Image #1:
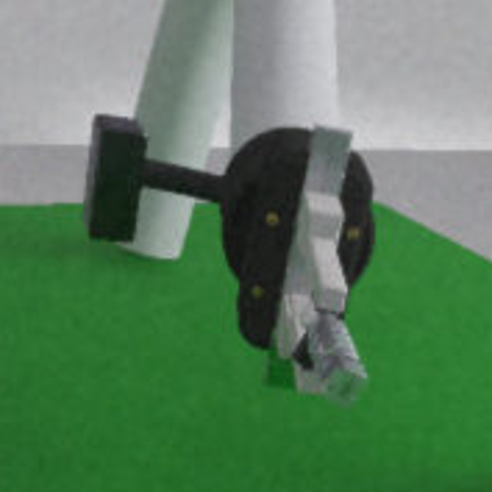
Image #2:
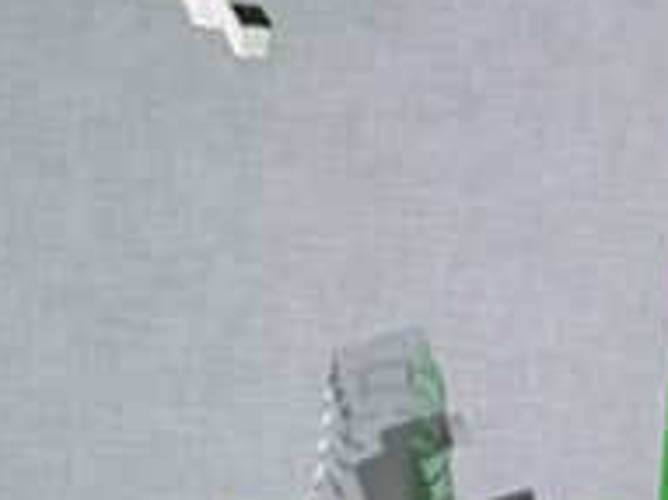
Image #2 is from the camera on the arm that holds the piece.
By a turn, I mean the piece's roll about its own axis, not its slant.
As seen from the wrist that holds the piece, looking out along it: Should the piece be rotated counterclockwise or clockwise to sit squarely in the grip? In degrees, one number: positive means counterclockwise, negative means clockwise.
-18
